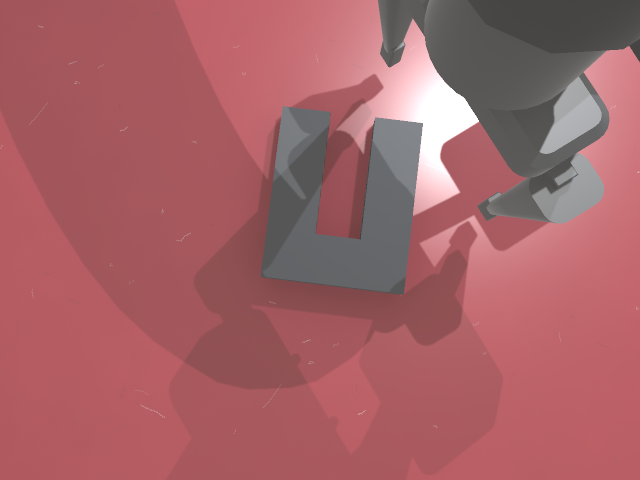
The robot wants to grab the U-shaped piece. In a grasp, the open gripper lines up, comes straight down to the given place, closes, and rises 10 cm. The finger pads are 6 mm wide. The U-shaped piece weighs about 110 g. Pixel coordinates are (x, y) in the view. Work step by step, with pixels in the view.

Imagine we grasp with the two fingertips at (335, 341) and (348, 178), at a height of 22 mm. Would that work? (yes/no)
Way in: clear.
Between the pads: nothing. They close 4 mm short of it.
Answer: no
